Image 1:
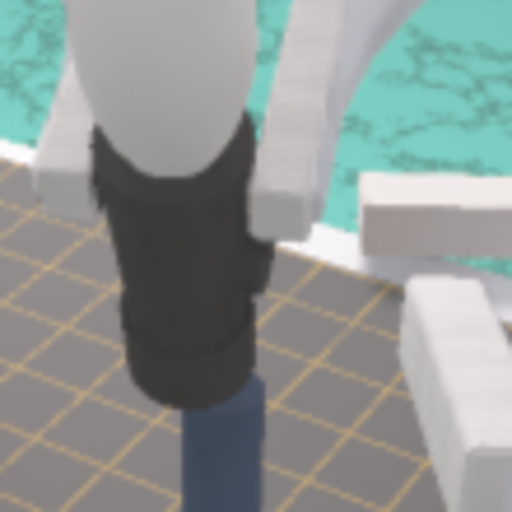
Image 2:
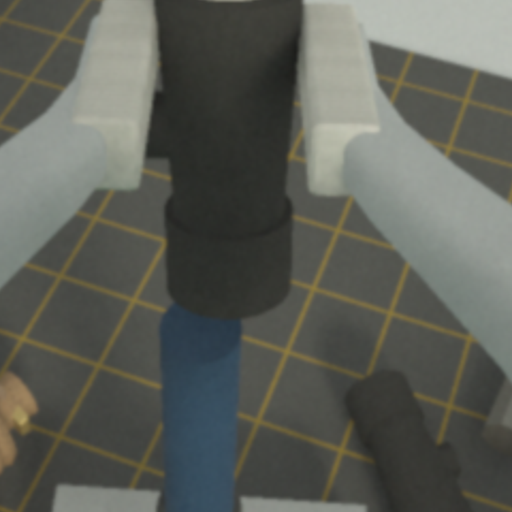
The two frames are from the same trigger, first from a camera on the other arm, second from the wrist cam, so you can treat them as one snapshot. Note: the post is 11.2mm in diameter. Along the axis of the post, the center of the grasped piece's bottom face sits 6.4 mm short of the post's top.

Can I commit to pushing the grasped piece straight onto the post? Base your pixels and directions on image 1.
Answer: No. Swing the grasped piece's back end 2 degrees to the right and 20 degrees away from the viewer, pivoting on its lower end. Shift the grasped piece 4.1 mm to the right and 1.9 mm away from the viewer. Then push it straight on.
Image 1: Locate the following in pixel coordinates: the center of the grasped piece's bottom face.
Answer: (191, 357)
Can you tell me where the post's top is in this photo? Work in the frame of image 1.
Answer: (222, 388)
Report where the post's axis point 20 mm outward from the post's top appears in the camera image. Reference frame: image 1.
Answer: (224, 260)
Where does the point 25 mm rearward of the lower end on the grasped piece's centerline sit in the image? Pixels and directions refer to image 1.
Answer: (181, 236)
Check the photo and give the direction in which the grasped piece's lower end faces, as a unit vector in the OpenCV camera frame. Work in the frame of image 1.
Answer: [0.06, 0.53, 0.85]
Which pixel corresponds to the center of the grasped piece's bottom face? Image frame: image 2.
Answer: (228, 284)
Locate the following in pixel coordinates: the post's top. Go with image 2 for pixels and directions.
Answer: (200, 328)
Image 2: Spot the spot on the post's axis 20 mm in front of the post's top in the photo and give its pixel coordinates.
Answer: (201, 235)
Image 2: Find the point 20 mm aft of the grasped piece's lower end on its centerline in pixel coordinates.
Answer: (228, 151)
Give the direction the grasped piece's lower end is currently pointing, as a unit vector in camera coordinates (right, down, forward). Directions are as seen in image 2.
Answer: [-0.01, 0.90, 0.43]
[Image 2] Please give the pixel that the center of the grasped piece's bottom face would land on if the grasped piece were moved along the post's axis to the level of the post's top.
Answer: (227, 312)
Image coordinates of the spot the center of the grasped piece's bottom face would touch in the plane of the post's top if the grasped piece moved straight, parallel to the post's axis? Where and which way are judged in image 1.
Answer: (191, 397)
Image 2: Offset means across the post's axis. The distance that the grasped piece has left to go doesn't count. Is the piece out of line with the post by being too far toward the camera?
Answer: No
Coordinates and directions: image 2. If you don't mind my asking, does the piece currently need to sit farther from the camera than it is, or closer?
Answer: closer
